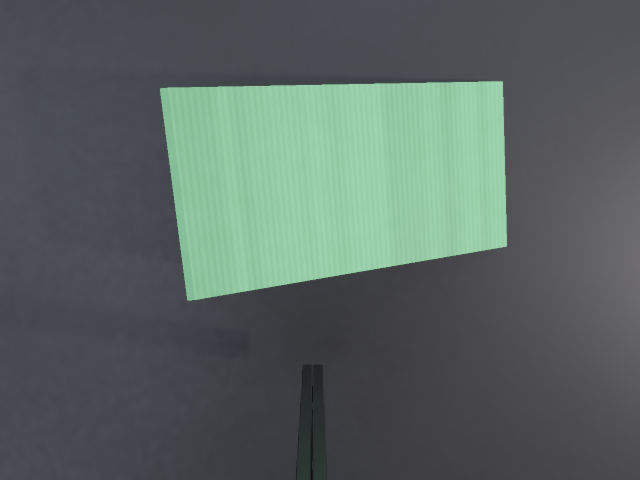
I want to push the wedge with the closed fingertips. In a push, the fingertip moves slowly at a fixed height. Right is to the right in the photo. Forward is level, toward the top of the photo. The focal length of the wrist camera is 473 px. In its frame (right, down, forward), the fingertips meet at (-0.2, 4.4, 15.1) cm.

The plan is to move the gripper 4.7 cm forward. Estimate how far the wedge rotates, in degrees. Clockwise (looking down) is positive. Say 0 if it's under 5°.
0

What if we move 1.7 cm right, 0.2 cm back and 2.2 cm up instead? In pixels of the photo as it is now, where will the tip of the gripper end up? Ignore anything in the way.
(375, 418)

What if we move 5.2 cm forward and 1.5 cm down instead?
(312, 211)

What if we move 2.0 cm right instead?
(374, 377)
